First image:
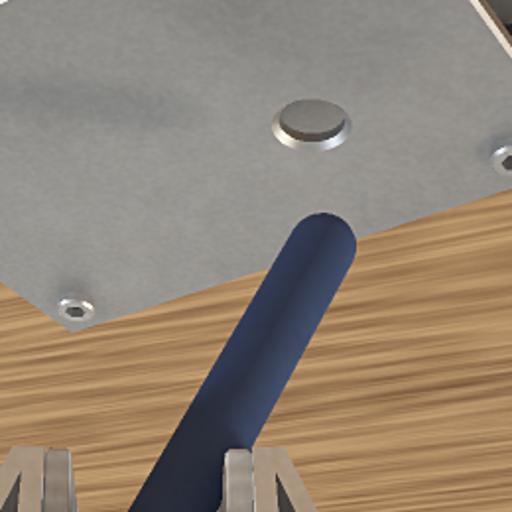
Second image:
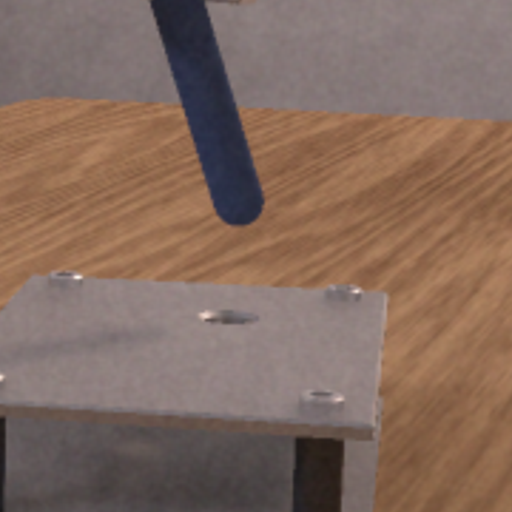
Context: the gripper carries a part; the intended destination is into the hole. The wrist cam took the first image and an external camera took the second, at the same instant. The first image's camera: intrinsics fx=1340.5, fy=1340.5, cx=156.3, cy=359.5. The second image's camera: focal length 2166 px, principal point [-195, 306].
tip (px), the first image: [335, 224]
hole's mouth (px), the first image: [311, 125]
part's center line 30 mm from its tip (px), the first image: [188, 483]
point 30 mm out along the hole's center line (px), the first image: [297, 405]
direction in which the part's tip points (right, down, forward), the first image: [0.45, -0.73, 0.51]
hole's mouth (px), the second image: [228, 317]
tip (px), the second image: [245, 223]
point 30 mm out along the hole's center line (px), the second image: [237, 71]
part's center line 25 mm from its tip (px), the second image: [187, 35]
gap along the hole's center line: 11.3 mm
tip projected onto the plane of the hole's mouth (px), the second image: [242, 314]
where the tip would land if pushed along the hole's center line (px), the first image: [338, 126]
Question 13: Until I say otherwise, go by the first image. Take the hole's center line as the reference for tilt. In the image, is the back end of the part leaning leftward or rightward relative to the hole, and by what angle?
Leftward, 21°
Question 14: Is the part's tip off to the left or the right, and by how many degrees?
The right, 21°
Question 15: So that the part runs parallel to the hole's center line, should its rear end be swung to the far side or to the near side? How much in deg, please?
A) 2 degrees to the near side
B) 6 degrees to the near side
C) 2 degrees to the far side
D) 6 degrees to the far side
D
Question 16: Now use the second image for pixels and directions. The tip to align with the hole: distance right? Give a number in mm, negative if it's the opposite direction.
-1.6
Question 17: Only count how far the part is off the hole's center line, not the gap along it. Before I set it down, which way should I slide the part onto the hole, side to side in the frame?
Left
